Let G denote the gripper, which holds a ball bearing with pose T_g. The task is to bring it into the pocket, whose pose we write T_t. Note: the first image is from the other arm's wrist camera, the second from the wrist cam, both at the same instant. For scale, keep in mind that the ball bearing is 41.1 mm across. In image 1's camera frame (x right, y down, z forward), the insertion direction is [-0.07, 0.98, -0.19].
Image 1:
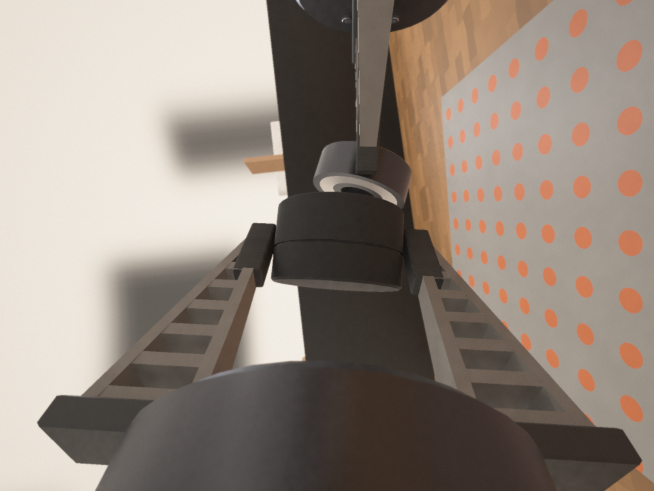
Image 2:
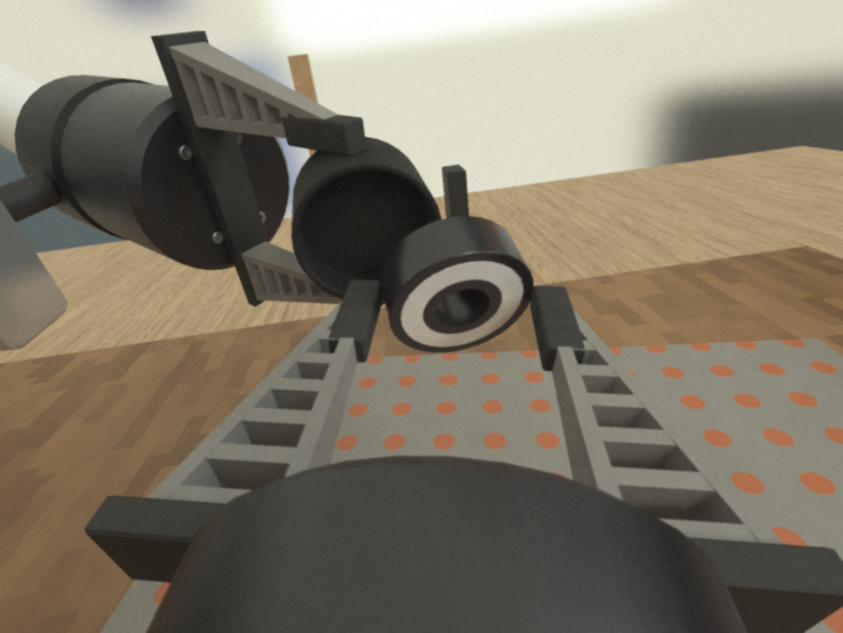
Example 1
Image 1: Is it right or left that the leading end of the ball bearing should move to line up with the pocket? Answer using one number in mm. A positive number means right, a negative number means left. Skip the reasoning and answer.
-6.4

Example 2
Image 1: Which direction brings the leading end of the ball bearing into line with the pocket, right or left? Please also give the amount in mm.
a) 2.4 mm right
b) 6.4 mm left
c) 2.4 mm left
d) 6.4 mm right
b

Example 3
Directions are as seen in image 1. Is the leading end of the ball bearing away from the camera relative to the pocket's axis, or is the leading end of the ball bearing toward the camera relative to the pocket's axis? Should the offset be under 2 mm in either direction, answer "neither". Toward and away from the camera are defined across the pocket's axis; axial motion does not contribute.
away

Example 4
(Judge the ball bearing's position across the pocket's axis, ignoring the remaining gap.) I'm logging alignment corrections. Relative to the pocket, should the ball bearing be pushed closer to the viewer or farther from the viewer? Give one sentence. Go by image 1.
It should be pushed closer to the viewer.

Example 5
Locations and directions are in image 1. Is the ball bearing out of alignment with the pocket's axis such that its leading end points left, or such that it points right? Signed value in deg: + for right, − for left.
-12

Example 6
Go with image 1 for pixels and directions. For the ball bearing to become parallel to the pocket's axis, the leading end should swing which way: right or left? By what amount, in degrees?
12 degrees right
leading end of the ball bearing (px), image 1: [357, 194]
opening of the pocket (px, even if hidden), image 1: [340, 212]
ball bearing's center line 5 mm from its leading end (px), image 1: [360, 184]
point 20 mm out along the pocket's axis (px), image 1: [343, 162]
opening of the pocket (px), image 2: [369, 239]
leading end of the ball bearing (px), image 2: [449, 273]
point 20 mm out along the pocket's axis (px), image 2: [379, 274]
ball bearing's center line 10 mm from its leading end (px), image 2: [458, 298]
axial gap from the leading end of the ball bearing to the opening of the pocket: 15.0 mm
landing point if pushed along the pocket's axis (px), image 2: [437, 249]
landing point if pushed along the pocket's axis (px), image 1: [355, 227]

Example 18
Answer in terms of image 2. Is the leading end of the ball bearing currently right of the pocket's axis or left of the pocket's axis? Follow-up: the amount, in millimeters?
18.5 mm right
